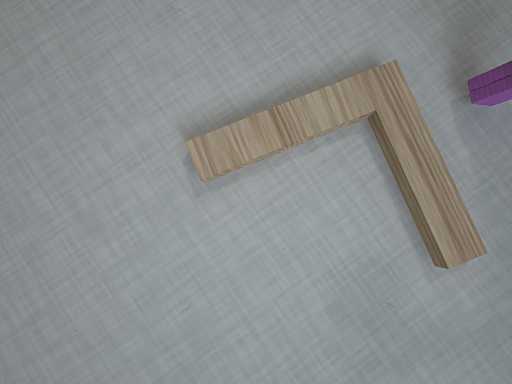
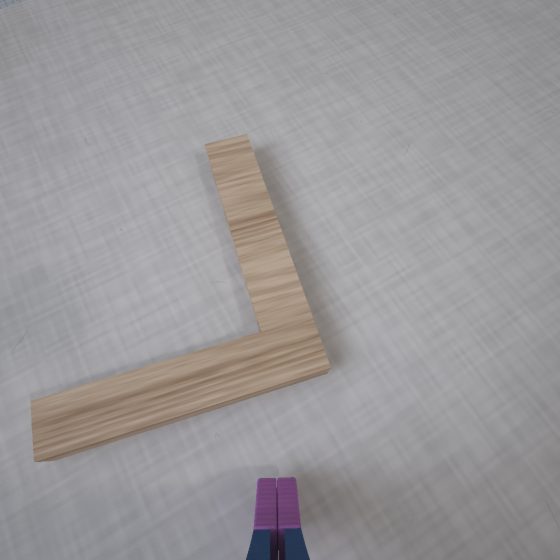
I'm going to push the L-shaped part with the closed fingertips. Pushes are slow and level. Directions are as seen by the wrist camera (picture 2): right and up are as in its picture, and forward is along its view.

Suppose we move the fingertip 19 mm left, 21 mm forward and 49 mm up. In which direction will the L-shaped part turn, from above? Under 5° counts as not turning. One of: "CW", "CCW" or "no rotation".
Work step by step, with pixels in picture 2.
The push goes from (277, 504) to (233, 360).
In picture 2, it goes mostly up.
The center of mass is at (221, 305).
The push's line passes through the center of mass.
Pushing up, through the center of mass, slides it with almost no turn.
Answer: no rotation
